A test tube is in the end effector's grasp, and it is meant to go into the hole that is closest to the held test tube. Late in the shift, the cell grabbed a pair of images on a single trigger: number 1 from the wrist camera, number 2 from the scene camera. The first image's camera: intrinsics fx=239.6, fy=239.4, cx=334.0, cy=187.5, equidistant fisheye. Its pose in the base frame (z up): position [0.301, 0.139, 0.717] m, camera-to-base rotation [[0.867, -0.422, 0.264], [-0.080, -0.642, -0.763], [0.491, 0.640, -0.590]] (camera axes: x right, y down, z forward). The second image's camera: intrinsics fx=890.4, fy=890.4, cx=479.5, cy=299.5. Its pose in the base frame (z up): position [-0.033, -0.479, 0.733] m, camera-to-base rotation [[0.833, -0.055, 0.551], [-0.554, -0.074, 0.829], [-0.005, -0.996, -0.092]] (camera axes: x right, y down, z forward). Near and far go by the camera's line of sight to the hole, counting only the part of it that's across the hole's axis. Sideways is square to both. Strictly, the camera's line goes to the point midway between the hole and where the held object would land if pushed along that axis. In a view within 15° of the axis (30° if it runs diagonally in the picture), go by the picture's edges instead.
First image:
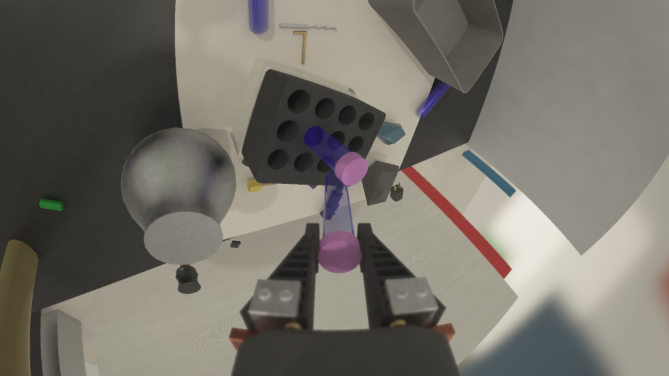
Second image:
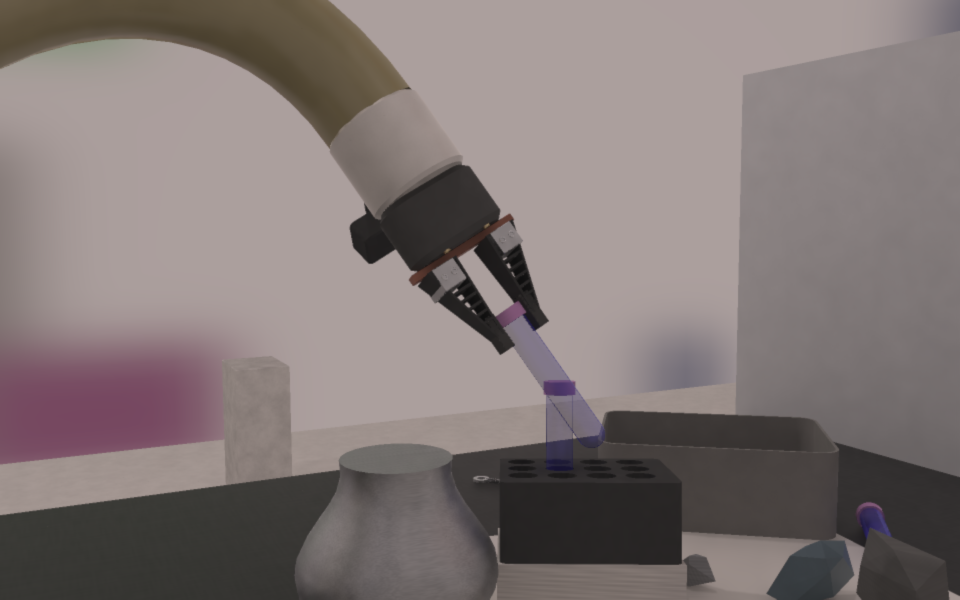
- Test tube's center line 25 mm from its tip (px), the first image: x=336, y=188
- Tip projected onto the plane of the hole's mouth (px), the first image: x=324, y=165
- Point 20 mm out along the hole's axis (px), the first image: x=336, y=175
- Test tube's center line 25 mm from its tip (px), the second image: x=578, y=415
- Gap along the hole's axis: 20.9 mm
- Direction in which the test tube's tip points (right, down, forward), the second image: [0.57, 0.82, -0.05]
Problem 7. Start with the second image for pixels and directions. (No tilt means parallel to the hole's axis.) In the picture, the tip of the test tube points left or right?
right
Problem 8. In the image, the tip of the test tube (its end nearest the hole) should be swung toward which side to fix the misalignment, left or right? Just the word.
left
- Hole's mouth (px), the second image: x=601, y=475
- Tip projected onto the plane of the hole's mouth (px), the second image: x=599, y=476
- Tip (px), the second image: x=599, y=445
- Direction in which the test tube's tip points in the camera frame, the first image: [-0.02, -0.42, 0.91]
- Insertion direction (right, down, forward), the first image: [-0.53, -0.56, 0.63]
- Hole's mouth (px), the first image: x=326, y=164
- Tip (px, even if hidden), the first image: x=335, y=176
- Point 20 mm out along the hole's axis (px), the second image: x=601, y=446
